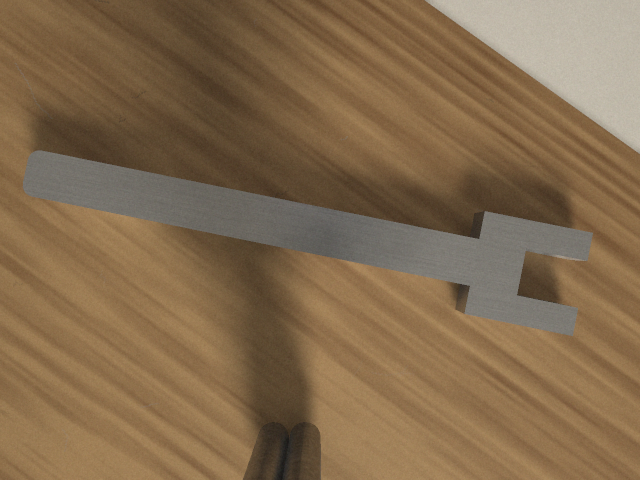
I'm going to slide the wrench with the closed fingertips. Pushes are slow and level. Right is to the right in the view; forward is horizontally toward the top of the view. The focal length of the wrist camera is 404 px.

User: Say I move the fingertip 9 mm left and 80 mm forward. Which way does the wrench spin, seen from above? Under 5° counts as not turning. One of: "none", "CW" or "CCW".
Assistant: CW

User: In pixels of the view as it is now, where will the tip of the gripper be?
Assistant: (257, 173)
